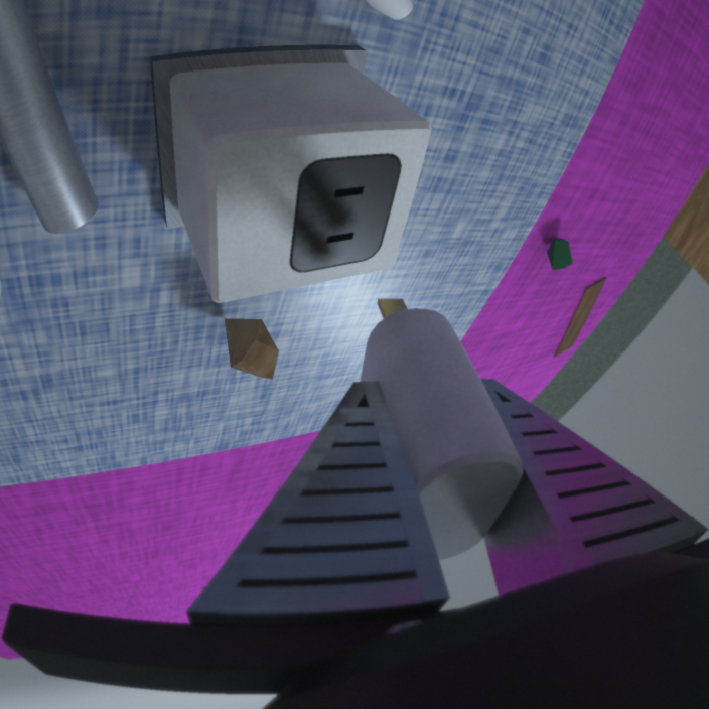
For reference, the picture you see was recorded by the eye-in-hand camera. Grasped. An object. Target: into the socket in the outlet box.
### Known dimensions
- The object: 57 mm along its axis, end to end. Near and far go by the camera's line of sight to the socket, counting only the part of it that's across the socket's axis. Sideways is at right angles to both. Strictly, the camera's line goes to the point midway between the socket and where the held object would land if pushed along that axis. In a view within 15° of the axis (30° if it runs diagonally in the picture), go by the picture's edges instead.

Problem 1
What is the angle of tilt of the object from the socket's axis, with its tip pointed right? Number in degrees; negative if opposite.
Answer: 6.2
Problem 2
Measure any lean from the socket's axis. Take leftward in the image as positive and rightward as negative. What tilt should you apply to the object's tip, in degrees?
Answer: 6.2°
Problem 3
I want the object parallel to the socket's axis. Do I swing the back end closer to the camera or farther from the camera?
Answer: farther
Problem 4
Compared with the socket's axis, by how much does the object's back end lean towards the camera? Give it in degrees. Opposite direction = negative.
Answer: 22.4
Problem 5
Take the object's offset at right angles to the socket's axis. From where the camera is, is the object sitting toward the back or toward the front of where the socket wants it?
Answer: back
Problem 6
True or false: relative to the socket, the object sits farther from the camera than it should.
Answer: True
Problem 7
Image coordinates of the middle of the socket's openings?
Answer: (344, 215)
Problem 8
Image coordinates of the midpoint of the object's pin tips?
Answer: (385, 322)
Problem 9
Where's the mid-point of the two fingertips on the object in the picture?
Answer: (418, 407)
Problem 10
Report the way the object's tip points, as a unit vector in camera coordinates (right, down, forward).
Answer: [0.00, -0.59, 0.81]
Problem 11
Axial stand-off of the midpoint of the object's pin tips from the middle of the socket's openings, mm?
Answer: 13 mm
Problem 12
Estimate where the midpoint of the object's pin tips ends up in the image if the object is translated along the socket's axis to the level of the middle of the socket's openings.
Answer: (362, 286)
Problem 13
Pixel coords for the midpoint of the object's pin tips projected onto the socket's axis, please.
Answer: (372, 252)
